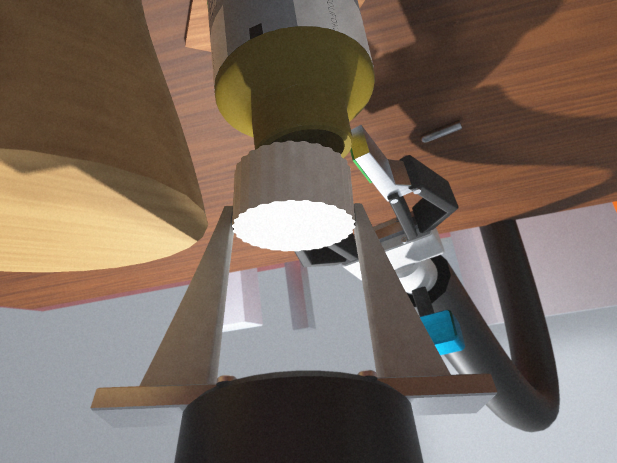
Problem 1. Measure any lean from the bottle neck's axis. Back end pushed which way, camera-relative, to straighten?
Away from the camera.
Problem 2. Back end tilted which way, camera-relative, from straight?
Toward the camera.
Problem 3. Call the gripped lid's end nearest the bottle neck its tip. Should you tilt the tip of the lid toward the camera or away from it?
toward
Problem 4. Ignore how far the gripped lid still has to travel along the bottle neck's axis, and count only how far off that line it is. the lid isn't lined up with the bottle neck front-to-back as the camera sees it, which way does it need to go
back, away from the camera
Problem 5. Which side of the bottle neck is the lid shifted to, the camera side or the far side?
The camera side, 2 mm.
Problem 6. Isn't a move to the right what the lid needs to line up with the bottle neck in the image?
Yes
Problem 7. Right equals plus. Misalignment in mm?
-7 mm
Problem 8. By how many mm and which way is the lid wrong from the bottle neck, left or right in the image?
7 mm left
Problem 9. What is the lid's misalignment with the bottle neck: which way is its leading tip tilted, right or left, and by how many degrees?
Right, 6 degrees
